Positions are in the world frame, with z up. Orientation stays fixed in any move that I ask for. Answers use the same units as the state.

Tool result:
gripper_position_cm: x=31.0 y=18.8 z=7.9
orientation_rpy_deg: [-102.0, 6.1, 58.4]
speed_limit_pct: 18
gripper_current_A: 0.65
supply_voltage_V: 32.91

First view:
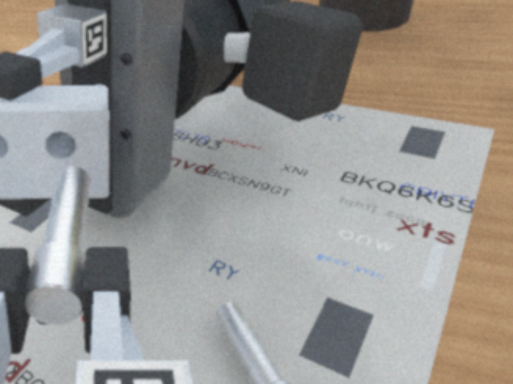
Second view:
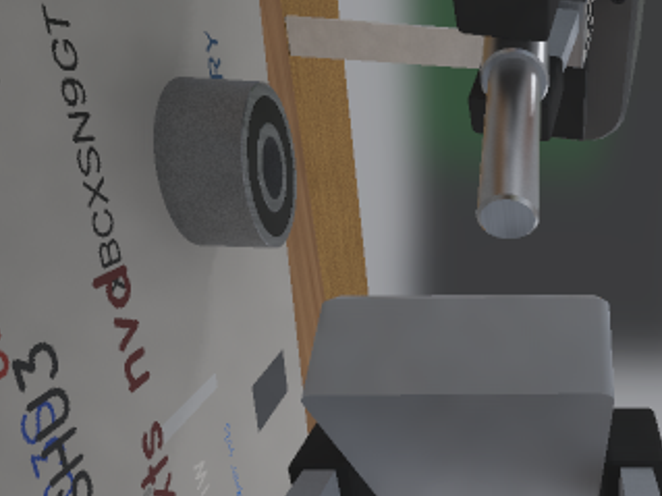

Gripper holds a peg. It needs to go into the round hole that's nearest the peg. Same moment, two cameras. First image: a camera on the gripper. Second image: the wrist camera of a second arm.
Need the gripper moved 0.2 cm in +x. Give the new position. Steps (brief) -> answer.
Now at x=31.0 y=18.8 z=7.9
Move by x=0.2 y=0.0 z=0.0
x: 31.0 + 0.2 = 31.2
y: 18.8 + 0.0 = 18.8
z: 7.9 + 0.0 = 7.9
So: x=31.2 y=18.8 z=7.9
